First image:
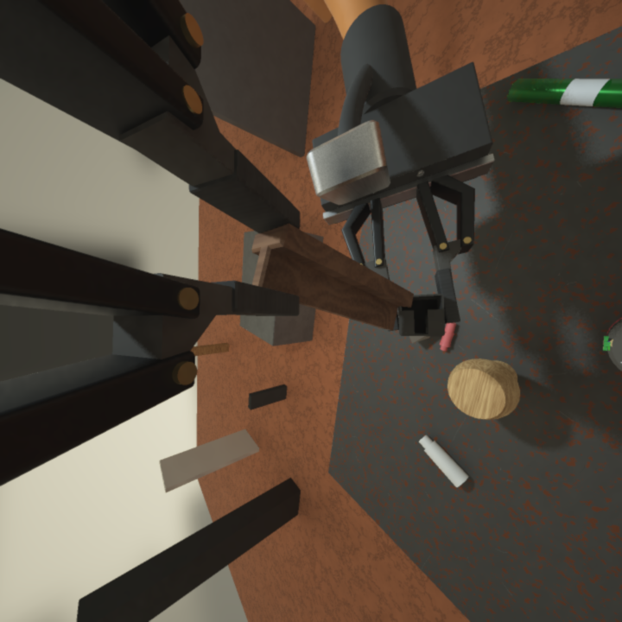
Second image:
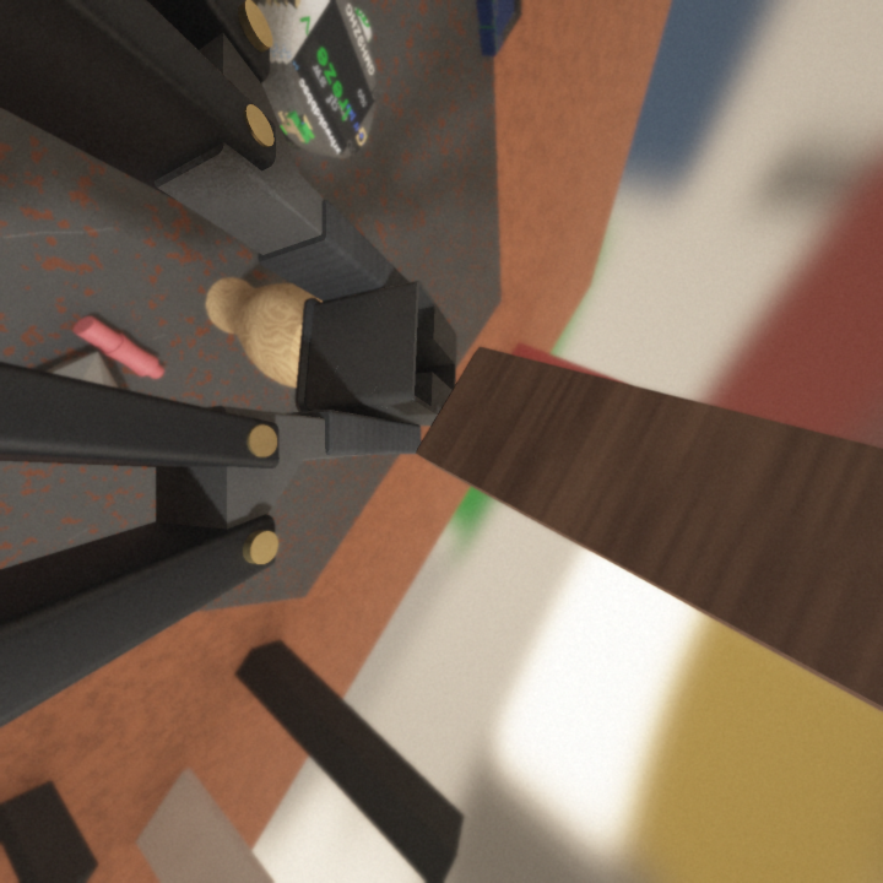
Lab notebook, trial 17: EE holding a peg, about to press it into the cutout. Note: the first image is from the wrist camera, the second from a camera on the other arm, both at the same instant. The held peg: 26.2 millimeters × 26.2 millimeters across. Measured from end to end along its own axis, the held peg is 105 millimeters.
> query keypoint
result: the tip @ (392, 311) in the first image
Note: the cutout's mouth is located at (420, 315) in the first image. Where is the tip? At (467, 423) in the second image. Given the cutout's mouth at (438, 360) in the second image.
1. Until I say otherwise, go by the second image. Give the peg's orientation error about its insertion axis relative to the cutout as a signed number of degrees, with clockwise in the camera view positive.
12°
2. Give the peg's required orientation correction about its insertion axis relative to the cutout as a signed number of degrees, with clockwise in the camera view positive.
-12°
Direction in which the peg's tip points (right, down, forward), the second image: [-0.75, -0.37, 0.55]
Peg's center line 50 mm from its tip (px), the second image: (716, 528)
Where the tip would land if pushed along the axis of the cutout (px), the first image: (393, 312)
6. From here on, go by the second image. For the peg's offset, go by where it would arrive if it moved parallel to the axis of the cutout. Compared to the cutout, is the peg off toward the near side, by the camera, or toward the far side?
Toward the near side, 9 mm.
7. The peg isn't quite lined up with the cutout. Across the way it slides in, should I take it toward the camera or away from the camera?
away
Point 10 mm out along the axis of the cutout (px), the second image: (474, 356)
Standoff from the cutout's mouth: 9 mm
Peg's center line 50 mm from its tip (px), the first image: (346, 293)
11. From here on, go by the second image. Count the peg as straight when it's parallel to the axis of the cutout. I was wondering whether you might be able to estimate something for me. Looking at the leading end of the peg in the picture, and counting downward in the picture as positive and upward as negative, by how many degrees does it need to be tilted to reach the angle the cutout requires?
+20°
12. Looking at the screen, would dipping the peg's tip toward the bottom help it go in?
Yes
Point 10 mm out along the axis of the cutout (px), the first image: (421, 315)
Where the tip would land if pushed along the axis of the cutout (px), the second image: (431, 425)
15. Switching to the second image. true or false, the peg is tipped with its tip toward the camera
false
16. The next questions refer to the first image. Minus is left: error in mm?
-18 mm
